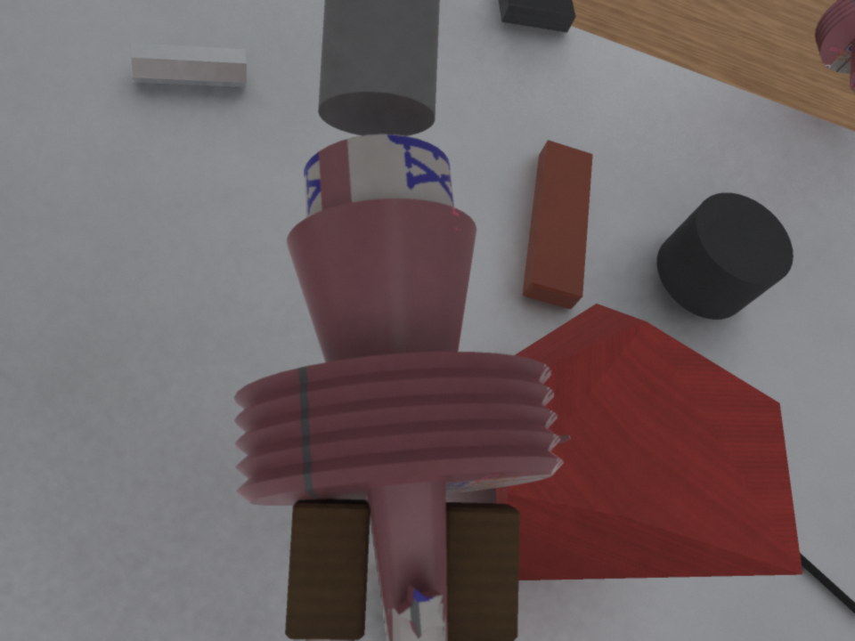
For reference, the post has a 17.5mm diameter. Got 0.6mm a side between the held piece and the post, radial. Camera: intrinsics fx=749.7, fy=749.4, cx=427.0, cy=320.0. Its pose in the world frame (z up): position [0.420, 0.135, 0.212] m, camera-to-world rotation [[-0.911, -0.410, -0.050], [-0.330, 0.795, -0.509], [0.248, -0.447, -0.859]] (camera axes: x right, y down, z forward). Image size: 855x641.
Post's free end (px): [376, 116]
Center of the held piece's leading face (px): [377, 171]
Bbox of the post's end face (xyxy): [318, 91, 435, 137]
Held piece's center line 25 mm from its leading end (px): [390, 332]
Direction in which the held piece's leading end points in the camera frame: [-0.09, -0.96, 0.28]
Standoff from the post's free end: 8.5 mm
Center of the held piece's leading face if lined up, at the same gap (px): [374, 171]
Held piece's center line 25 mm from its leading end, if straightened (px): [368, 338]
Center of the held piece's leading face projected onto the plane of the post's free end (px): [379, 116]

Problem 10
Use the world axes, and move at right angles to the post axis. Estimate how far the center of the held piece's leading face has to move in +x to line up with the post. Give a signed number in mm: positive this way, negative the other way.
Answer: 0.4

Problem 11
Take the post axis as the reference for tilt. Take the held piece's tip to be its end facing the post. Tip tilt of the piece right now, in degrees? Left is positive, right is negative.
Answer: +7°

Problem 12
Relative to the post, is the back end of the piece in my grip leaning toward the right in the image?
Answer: Yes

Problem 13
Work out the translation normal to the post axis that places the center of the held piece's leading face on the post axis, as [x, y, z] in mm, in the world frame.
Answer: [0.4, 0.1, -0.1]

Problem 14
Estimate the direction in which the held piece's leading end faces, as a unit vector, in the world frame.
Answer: [0.46, -0.87, 0.16]

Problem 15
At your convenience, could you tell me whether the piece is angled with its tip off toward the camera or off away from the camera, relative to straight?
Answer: Away

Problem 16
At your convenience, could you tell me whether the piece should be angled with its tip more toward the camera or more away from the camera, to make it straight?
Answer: Toward

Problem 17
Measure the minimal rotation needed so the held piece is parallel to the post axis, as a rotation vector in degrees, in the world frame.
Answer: [-9, -6, -5]

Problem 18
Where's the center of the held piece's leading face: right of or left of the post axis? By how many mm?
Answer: 0.4 mm right
